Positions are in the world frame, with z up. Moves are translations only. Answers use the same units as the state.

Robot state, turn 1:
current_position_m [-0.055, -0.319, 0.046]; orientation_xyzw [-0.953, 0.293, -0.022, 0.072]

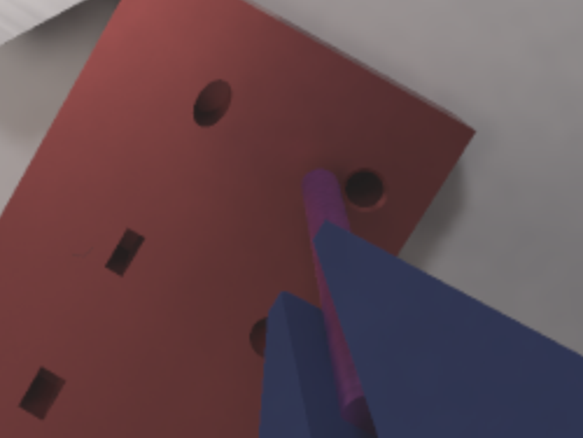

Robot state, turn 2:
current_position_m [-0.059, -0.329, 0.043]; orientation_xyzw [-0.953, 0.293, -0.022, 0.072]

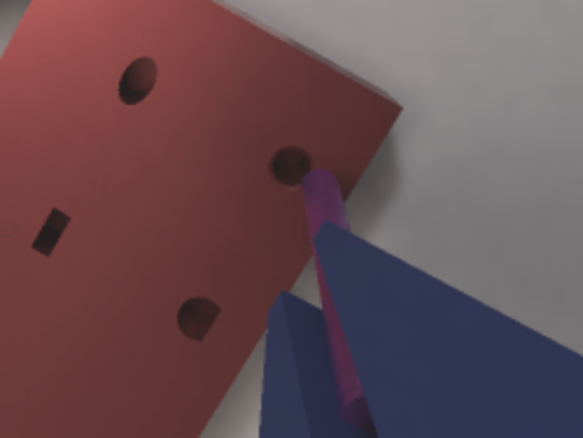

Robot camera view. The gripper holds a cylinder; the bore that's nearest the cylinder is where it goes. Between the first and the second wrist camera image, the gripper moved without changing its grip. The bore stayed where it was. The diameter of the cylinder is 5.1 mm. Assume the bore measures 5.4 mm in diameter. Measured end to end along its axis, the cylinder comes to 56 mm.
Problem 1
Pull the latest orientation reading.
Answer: [-0.953, 0.293, -0.022, 0.072]

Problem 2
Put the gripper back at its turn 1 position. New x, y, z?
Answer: [-0.055, -0.319, 0.046]
